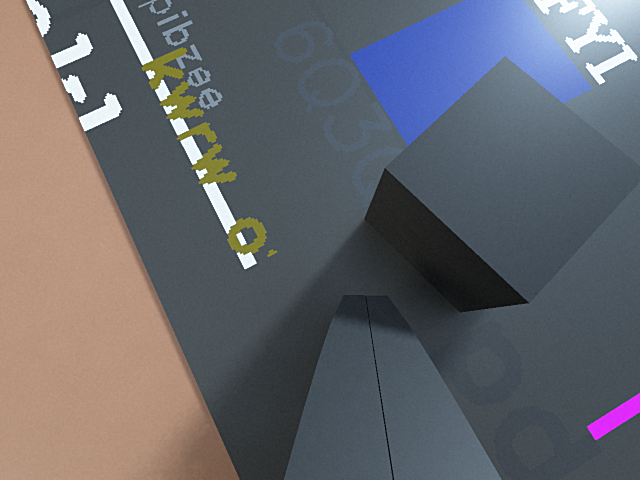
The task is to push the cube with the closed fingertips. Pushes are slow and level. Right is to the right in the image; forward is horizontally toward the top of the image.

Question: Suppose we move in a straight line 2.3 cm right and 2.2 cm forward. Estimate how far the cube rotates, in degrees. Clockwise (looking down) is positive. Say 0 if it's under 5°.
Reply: 0

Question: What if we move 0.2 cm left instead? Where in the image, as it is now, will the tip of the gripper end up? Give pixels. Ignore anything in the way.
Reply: (356, 315)

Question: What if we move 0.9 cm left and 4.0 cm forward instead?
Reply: (321, 153)
